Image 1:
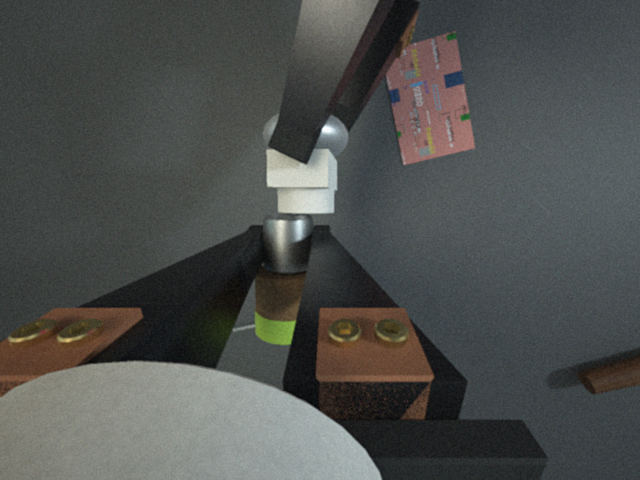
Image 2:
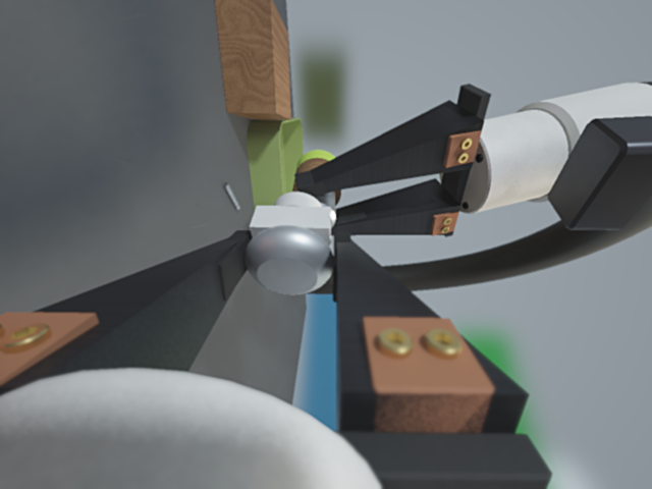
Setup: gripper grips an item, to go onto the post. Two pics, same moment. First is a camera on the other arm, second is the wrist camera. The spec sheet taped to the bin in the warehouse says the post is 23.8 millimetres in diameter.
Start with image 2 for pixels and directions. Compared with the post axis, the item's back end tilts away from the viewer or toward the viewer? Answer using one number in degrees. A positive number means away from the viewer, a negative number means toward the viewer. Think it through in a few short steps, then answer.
If it were straight, the item would be seen about 39° from end-on
It's seen about 40° from end-on
Its back end leans 40 - 39 = 1° away from the viewer, so its leading end points toward the viewer
Answer: 1
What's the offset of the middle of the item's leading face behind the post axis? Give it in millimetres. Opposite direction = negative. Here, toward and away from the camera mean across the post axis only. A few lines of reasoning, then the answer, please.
Image 2: leading end at [298, 212], post at [314, 220]
Image 1: leading end at [306, 212], post at [288, 214]
Let g be the gap along the axis, d the offset away from image 2's camera, and s the offset to the right in image 2
s ≈ -9.8 mm
In image 2 it looks -3.9 mm out along the axis: 0.64 g + 0.77 d + 0.04 s = -3.9
In image 1 it looks 1.1 mm out along the axis: 1.0 g + 0.03 d - 0.06 s = 1.1
Solving: g = 0.7 mm, d = -5.1 mm
Answer: -5.1
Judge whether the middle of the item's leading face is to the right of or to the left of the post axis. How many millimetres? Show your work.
Leading end at [298, 212], post at [314, 220]
Gap along the axis ≈ 0.7 mm
Pushed straight on, it lands at [298, 211]
Its miss has a component of 17.3 px to the left
Scale that way ≈ 1.77 px/mm
Offset = 17.3 / 1.77 = 9.8 mm
Answer: Left, 9.8 mm
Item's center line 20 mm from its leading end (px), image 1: [306, 171]
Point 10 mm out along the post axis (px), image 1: [288, 192]
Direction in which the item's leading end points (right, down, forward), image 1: [-0.01, 0.99, 0.13]
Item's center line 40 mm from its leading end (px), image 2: [289, 268]
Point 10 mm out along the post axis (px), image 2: [314, 232]
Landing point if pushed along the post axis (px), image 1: [306, 213]
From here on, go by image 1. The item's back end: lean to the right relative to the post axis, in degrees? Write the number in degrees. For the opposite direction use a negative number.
-1
